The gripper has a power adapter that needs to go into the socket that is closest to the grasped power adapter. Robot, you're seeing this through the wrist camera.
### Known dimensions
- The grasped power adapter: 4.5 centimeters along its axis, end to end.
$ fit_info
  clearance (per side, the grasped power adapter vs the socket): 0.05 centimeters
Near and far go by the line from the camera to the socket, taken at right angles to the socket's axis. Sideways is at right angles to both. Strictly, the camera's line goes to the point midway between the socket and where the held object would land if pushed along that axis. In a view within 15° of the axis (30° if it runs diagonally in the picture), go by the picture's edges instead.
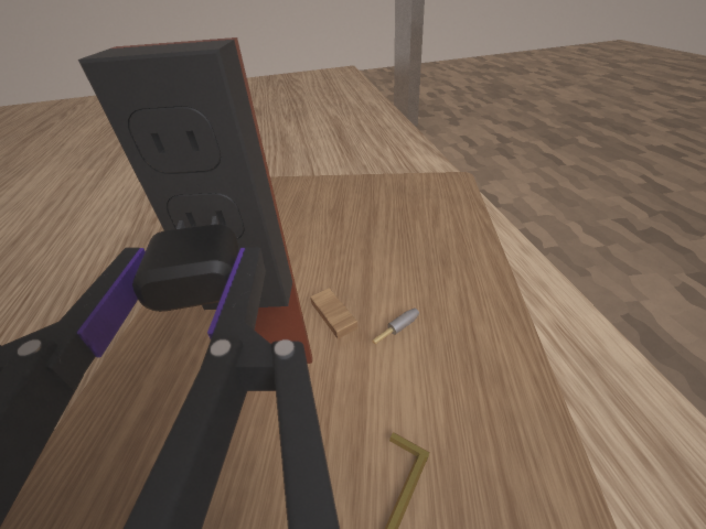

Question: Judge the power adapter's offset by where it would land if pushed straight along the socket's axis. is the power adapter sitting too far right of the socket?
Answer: no
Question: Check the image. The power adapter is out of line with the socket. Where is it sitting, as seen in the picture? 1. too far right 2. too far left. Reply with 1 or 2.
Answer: 2
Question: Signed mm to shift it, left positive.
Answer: -1.0 mm
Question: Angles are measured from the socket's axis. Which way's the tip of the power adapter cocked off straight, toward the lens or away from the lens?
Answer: Away
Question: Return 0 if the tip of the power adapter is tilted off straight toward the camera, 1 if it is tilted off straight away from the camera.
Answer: 1
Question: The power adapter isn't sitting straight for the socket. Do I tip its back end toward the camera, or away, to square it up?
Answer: Away
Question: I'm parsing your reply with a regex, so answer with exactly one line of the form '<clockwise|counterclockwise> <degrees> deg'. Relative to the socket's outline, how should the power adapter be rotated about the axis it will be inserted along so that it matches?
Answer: counterclockwise 4 deg
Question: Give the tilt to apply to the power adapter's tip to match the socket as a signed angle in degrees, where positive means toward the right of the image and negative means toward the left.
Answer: +8°
